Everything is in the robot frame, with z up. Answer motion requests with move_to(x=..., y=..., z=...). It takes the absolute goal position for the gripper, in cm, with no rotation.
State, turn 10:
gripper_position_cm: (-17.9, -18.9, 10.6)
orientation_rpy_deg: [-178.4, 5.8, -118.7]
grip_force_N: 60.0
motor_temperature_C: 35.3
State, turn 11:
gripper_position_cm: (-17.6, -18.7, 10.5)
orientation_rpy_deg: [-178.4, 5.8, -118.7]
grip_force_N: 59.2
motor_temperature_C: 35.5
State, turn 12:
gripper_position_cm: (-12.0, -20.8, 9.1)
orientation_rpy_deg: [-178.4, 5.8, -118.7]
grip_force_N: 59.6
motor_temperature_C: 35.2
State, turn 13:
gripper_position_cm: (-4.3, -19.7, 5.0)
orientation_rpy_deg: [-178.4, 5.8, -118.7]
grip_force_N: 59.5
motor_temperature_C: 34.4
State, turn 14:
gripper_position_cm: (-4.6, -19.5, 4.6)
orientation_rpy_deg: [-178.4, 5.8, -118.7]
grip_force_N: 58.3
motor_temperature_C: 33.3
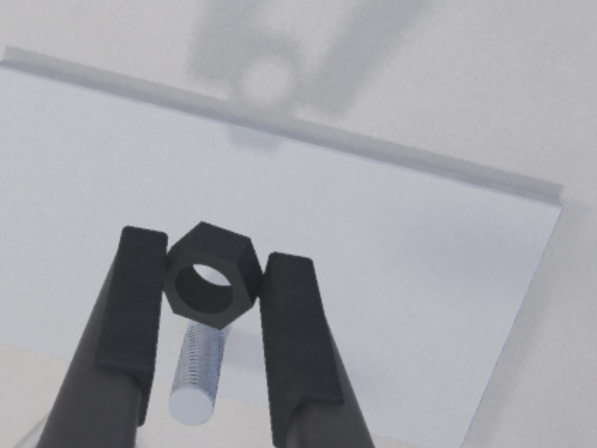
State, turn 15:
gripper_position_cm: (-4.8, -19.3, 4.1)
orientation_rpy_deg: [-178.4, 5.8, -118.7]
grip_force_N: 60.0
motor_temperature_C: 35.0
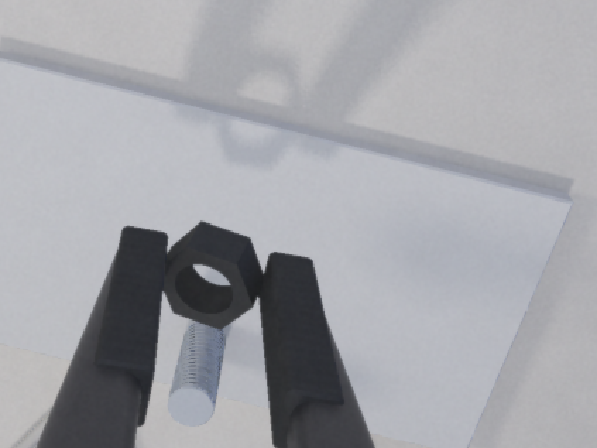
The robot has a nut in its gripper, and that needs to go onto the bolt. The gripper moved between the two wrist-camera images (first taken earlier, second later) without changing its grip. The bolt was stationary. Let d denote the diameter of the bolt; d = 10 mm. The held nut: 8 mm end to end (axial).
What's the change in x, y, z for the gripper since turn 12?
(7.2, 1.5, -5.0)

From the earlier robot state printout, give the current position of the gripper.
(-4.8, -19.3, 4.1)

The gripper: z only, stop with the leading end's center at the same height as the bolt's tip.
move_to(x=-4.8, y=-19.3, z=3.8)
